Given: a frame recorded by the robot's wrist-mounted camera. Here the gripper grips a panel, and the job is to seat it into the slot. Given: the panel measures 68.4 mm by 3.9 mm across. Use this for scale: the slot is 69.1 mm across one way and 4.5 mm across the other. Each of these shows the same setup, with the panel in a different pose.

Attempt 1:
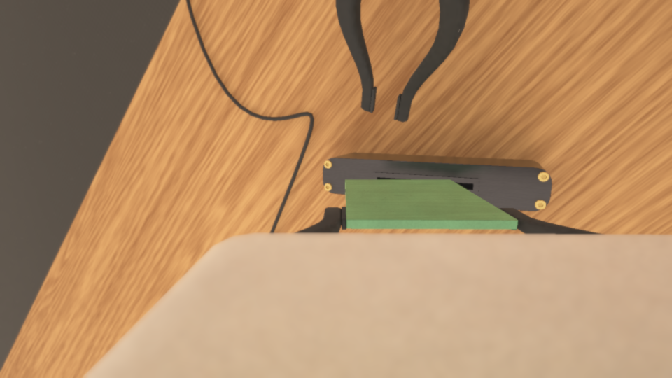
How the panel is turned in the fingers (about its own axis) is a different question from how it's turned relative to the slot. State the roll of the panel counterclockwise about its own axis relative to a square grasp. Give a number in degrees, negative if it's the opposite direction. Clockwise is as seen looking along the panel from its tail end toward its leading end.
0
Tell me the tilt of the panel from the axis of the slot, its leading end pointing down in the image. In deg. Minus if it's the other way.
0
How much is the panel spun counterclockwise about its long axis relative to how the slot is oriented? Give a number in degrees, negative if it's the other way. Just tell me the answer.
0
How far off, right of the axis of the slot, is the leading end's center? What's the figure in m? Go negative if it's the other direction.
-0.0108
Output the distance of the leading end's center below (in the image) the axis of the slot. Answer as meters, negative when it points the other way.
-0.0054
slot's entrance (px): (422, 183)

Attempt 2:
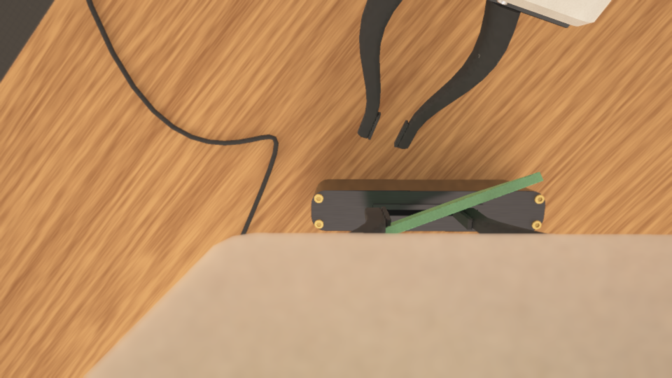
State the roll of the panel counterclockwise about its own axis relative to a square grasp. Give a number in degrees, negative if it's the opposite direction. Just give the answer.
20
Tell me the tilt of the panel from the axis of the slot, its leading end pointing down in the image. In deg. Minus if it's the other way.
18
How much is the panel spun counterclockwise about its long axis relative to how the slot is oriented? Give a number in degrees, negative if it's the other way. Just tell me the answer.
20
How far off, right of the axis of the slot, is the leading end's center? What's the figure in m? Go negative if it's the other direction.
-0.0080
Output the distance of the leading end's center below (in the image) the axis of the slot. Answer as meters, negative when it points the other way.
-0.0022
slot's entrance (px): (428, 212)

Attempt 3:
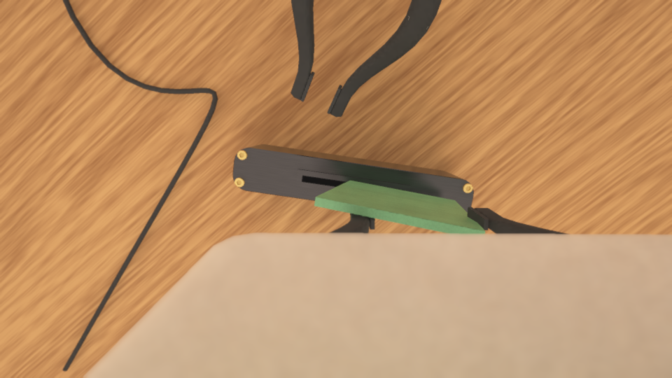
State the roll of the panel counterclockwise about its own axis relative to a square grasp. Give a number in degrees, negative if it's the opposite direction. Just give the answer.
-10
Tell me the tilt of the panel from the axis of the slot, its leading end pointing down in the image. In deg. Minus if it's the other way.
4
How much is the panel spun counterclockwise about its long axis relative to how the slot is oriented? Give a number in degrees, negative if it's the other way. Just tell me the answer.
-1
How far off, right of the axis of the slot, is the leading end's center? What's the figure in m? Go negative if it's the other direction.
0.0308
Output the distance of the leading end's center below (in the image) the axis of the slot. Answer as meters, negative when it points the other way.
0.0034
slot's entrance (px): (353, 186)

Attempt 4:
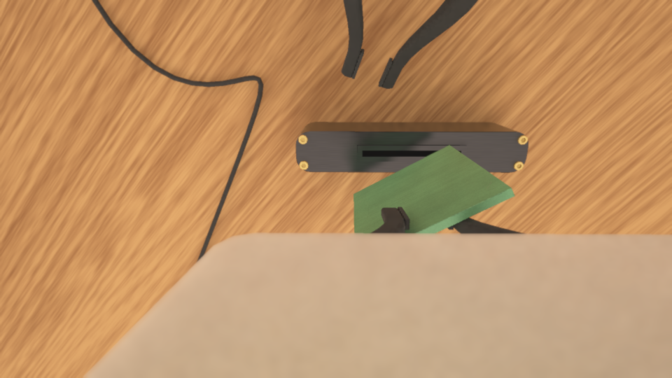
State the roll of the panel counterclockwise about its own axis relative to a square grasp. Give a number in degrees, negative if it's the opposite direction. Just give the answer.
29
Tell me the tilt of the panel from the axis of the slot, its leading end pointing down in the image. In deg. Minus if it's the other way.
2
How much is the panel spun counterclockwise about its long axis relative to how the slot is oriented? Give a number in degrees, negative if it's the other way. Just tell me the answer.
29
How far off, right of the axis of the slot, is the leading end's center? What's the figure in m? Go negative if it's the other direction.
-0.0100
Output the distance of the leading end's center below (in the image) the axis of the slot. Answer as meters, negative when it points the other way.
0.0072
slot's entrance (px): (411, 153)

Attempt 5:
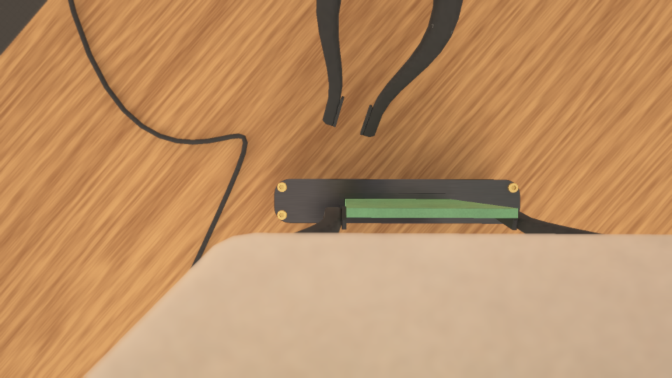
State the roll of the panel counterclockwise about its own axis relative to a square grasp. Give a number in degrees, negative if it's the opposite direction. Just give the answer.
0
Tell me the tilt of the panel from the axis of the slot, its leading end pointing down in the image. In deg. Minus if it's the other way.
0
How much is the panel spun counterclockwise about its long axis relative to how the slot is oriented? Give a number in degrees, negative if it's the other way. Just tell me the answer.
0
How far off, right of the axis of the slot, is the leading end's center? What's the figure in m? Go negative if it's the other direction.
0.0002
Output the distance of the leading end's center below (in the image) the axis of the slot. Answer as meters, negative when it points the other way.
-0.0002
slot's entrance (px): (396, 202)

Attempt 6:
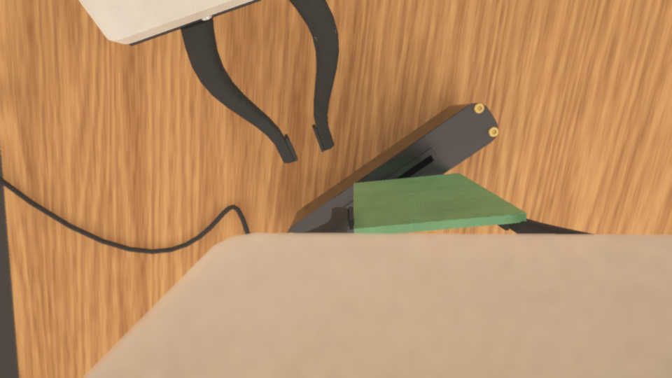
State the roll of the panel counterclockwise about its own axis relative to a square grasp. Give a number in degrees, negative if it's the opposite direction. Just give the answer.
6
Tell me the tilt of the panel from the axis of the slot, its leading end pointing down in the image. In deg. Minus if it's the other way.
-1
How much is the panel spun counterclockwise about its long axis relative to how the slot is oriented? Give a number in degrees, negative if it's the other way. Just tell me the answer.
-29
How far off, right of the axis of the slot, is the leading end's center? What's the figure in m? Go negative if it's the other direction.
0.0098
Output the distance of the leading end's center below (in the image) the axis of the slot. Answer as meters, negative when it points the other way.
-0.0055
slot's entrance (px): (389, 186)

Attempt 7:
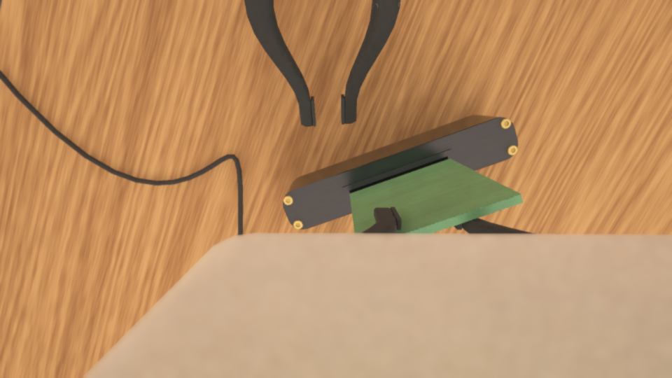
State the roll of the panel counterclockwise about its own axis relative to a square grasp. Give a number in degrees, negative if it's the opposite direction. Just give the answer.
20
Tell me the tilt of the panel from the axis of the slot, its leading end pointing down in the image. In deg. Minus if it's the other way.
0
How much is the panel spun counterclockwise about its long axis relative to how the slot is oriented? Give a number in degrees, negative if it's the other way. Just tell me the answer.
0
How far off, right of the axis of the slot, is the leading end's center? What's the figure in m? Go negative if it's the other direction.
-0.0002
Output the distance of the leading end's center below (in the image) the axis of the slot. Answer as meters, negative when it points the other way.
0.0001
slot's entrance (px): (398, 176)

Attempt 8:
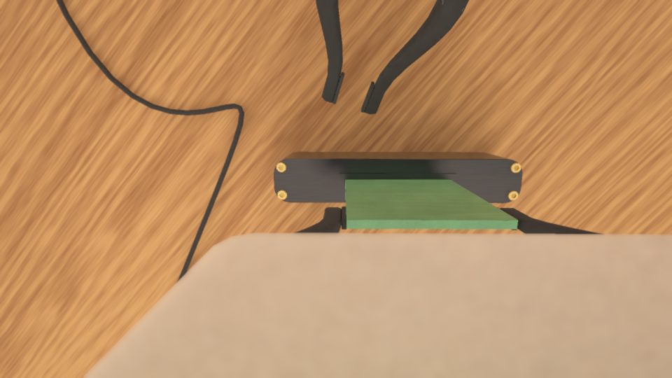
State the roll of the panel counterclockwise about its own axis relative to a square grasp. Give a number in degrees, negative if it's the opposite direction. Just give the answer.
0
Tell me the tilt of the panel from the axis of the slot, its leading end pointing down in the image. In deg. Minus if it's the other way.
0
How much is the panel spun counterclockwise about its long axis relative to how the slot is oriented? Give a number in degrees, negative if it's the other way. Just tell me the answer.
0
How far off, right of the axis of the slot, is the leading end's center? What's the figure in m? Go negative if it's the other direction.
0.0000
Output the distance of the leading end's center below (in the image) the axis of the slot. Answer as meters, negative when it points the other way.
0.0000
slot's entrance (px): (397, 182)
